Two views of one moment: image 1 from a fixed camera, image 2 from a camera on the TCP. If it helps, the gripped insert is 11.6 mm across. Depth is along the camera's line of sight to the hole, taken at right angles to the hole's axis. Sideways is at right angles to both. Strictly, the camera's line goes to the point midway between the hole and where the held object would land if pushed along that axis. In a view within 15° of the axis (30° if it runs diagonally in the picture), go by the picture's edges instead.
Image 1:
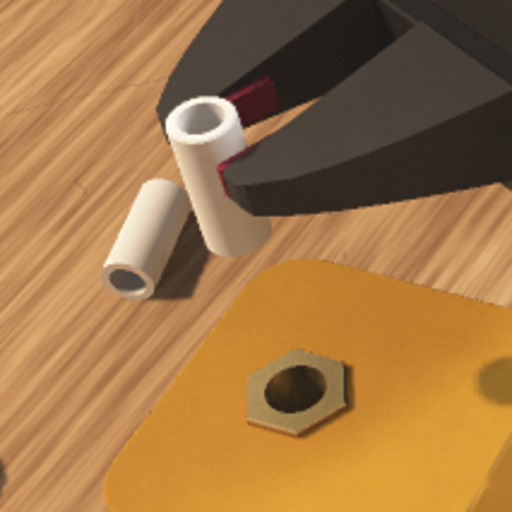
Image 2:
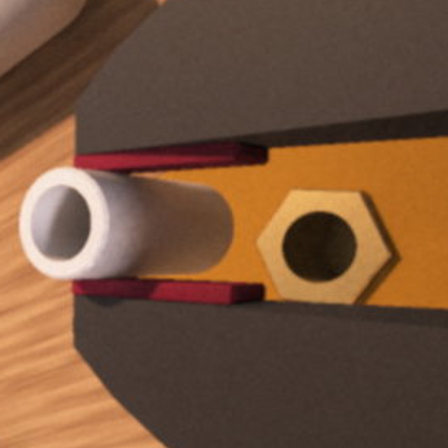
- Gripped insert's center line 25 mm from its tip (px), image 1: [202, 124]
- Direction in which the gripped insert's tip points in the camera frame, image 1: [0.04, 0.69, 0.72]
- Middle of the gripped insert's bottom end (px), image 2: [190, 228]
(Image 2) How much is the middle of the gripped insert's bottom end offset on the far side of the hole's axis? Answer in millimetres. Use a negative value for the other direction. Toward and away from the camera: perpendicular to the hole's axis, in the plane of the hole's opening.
0.2
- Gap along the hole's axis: 40.2 mm
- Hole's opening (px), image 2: [318, 247]
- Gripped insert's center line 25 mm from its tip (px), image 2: [68, 223]
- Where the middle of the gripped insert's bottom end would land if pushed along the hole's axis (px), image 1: [287, 382]
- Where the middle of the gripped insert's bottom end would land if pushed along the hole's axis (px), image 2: [317, 232]
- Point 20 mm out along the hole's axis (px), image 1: [272, 318]
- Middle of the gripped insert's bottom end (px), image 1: [238, 233]
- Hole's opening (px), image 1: [295, 389]
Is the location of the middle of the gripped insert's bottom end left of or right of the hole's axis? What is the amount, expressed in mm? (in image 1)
Left, 1.0 mm
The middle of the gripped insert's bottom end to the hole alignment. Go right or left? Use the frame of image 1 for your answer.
Right
